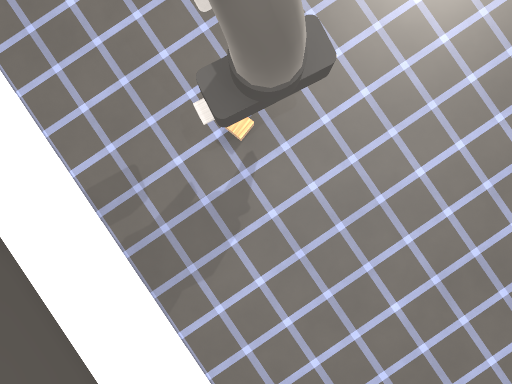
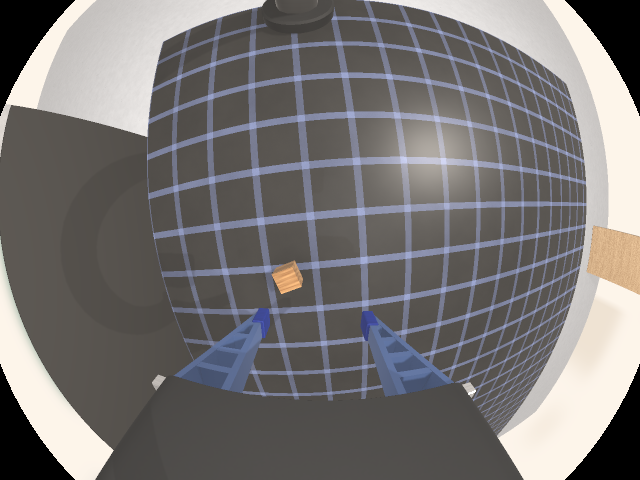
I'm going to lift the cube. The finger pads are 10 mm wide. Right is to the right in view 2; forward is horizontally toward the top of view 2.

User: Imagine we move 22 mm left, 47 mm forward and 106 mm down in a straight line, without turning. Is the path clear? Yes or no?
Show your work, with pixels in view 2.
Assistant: Path of the gripper's tip: (315, 319) to (296, 225)
Height above the table: 93 mm to -12 mm
After 104 mm, a finger hits the table at (262, 226).
Answer: No
